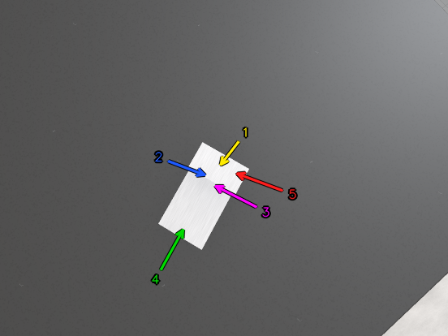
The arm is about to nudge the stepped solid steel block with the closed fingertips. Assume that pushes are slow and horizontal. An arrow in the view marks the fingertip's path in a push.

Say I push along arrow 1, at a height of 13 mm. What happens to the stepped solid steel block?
It slides along with almost no turn.
